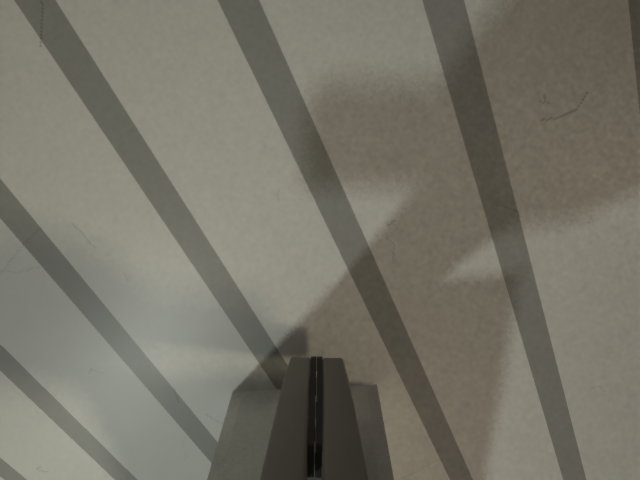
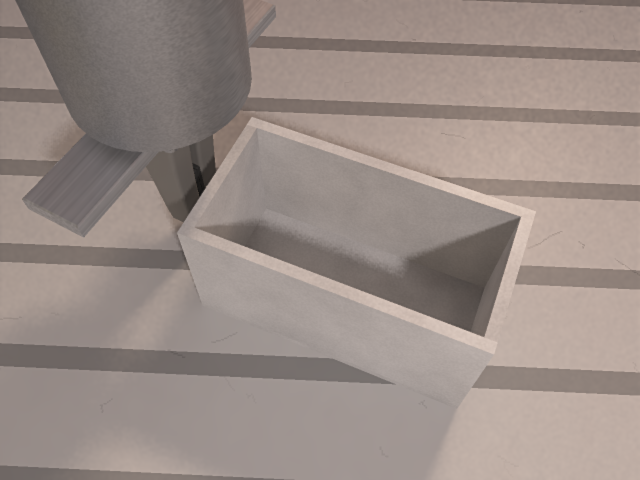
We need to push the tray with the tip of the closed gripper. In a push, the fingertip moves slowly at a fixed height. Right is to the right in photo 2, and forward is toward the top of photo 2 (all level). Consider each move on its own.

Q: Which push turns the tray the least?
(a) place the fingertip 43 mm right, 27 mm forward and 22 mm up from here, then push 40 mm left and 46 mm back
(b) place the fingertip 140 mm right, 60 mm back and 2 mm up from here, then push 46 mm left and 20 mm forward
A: (b)

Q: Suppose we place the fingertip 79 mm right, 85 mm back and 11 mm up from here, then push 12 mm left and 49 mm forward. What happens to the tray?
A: It slides, and turns counterclockwise by about 20° (seen from above).

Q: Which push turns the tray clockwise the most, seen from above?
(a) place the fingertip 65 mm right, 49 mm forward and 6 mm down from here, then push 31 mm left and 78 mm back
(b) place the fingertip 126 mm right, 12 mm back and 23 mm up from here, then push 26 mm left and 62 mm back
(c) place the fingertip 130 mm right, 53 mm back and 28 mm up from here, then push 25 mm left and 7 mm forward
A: (b)

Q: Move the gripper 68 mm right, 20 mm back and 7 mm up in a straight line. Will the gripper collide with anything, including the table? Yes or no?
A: Yes
